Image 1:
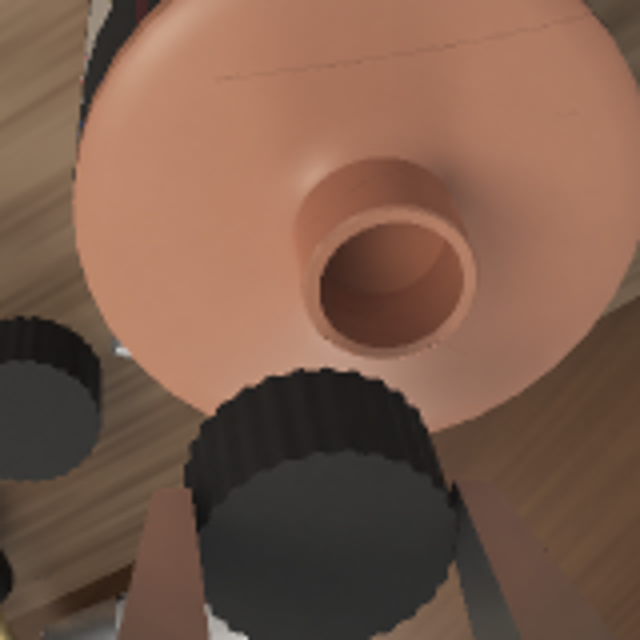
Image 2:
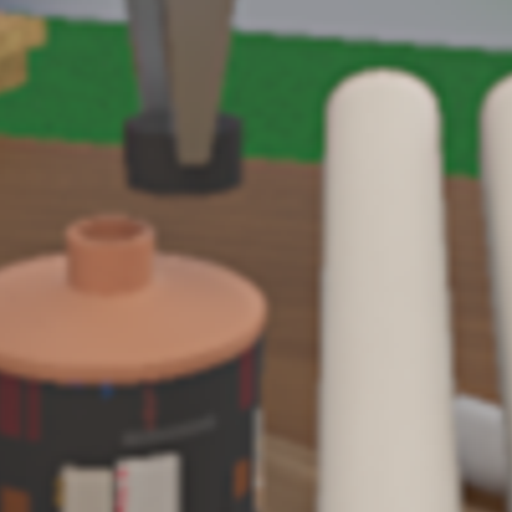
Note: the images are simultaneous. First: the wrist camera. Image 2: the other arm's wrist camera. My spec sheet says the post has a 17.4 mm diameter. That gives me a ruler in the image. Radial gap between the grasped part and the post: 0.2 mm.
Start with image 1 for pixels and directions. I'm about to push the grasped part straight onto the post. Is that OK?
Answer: Not yet. Shift the grasped part 11.4 mm right and 10.6 mm closer to the camera. Then push it straight on.
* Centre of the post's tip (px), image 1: (391, 286)
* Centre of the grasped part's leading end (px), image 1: (308, 470)
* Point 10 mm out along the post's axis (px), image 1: (408, 343)
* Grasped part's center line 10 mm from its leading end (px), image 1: (323, 539)
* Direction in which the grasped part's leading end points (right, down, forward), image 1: [0.00, -0.42, 0.91]
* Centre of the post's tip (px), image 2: (109, 230)
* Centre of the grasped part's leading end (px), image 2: (184, 181)
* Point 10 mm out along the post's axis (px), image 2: (110, 183)
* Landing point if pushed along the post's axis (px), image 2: (183, 238)
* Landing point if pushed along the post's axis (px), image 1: (297, 398)

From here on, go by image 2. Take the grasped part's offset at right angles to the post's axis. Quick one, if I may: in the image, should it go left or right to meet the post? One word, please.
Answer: left

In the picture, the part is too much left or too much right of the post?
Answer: Too much right
